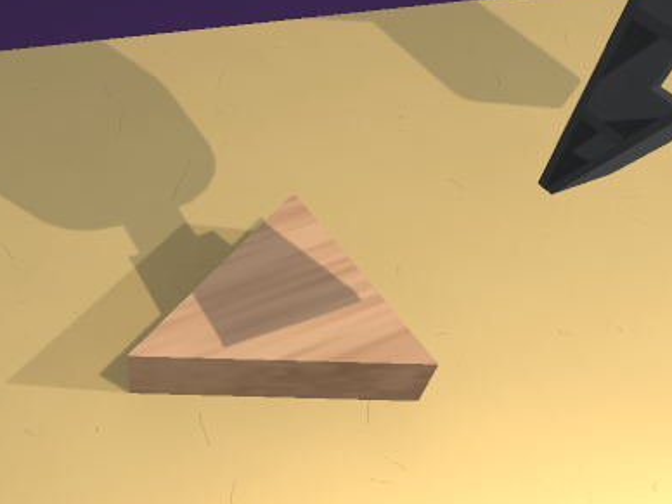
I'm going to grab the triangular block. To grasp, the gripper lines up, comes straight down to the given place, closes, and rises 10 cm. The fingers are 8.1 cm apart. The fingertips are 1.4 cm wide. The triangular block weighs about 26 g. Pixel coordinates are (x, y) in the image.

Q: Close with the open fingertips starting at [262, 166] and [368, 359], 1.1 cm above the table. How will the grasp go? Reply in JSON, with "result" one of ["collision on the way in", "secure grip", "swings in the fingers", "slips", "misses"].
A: {"result": "collision on the way in"}
